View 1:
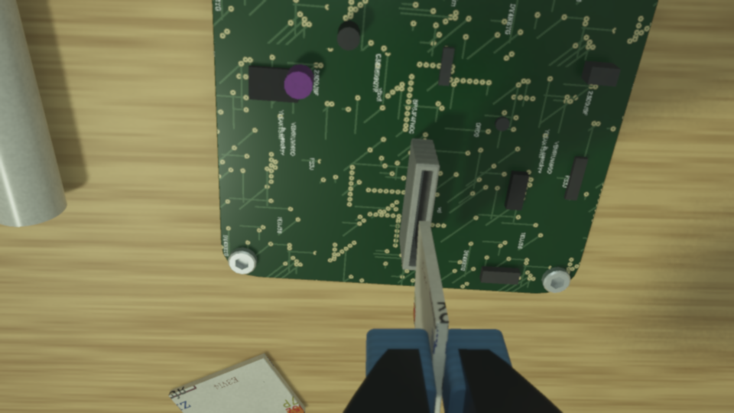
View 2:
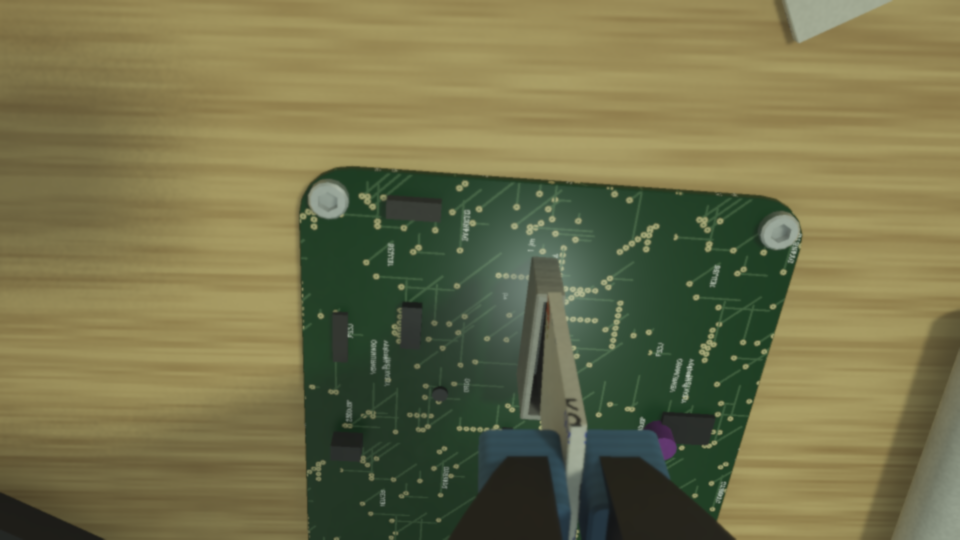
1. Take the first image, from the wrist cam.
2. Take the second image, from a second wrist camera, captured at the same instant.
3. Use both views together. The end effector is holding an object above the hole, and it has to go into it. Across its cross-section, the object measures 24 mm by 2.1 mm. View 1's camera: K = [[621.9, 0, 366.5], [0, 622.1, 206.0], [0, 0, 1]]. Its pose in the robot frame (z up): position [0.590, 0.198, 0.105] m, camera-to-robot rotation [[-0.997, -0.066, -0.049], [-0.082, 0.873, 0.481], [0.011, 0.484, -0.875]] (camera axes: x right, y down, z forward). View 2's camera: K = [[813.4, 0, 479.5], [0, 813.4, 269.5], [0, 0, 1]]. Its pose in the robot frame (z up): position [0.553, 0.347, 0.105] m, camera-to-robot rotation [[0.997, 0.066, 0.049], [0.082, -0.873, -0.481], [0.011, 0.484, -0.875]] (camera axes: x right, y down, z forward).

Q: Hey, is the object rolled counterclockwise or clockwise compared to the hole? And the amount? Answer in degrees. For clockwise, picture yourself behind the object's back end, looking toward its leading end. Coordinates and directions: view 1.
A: 4° counterclockwise

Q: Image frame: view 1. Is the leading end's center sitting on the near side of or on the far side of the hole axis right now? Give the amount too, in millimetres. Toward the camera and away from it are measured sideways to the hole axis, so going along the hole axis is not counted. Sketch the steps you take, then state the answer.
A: View 1: leading end at [420, 269], hole at [420, 220]
View 2: leading end at [550, 355], hole at [542, 361]
Let g be the gap along the axis, d the offset away from view 1's camera, and s the offset to the right in view 1
s ≈ -1.6 mm
In view 1 it looks 10.3 mm out along the axis: 0.51 g + 0.86 d + 0.01 s = 10.3
In view 2 it looks -0.8 mm out along the axis: 0.58 g - 0.81 d + 0.02 s = -0.8
Solving: g = 8.4 mm, d = 7.0 mm
Final answer: 7.0 mm to the far side

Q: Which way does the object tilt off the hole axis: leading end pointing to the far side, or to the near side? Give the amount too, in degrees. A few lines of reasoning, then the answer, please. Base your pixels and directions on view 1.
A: If it were straight, the object would be seen about 35° from end-on
It's seen about 35° from end-on
Its back end leans 35 - 35 = 0°
Final answer: 0°

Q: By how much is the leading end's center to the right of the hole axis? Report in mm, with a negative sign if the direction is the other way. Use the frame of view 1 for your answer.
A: -1.6
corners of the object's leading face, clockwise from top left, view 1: [418, 220], [429, 220], [422, 314], [412, 314]
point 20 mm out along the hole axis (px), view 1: [429, 273]
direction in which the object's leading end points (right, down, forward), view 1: [-0.01, -0.48, 0.88]
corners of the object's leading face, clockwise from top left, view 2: [547, 291], [561, 291], [552, 413], [539, 413]
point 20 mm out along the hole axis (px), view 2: [552, 436]
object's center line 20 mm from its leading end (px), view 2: [562, 436]
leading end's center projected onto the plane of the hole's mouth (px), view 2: [545, 327]
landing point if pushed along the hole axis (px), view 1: [417, 247]

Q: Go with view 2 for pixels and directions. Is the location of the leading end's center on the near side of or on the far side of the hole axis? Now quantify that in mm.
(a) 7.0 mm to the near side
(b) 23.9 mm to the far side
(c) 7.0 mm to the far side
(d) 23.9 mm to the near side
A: a
